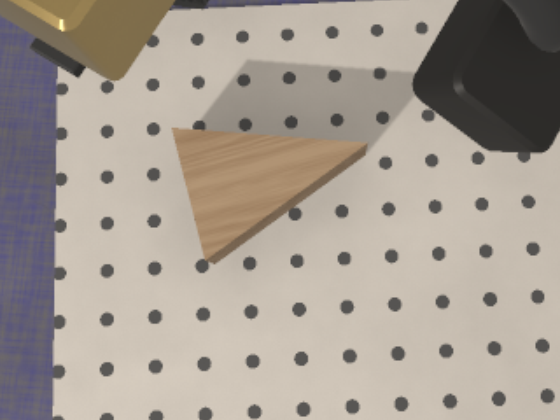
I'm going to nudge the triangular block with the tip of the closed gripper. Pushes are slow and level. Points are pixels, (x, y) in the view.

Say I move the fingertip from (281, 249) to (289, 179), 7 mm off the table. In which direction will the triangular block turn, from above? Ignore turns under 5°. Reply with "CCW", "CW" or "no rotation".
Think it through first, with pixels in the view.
In the view, it goes mostly up.
The center of mass is at (251, 181).
The push's line passes right of the center of mass.
Pushing up, right of the center of mass, turns it counterclockwise.
Answer: CCW
